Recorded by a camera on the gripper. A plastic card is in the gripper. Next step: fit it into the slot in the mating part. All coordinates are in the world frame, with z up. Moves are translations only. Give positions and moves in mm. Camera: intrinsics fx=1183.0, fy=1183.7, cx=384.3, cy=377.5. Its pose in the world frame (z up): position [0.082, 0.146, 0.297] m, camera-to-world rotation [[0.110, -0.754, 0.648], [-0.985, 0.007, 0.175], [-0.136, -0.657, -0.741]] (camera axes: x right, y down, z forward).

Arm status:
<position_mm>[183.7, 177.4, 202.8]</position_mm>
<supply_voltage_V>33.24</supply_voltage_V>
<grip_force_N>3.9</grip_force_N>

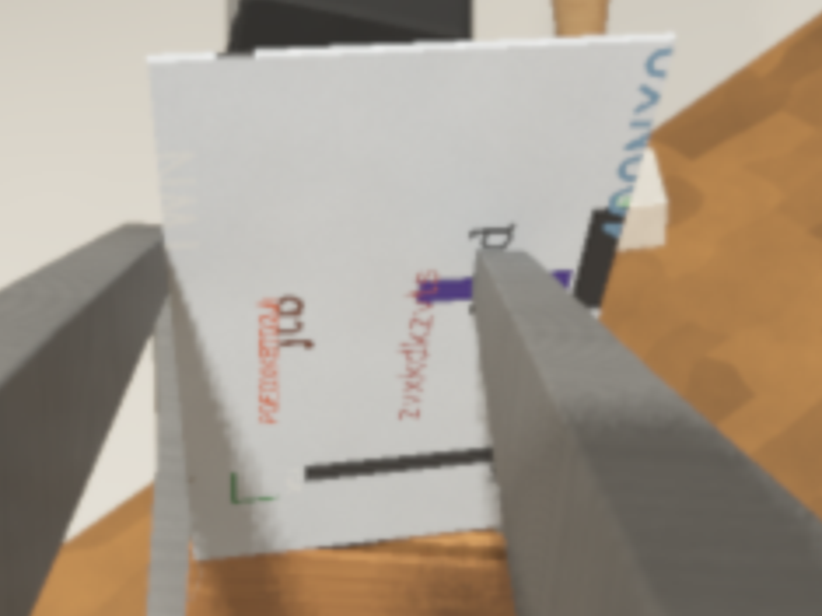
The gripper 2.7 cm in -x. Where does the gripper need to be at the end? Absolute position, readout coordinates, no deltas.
[156.7, 177.4, 202.8]
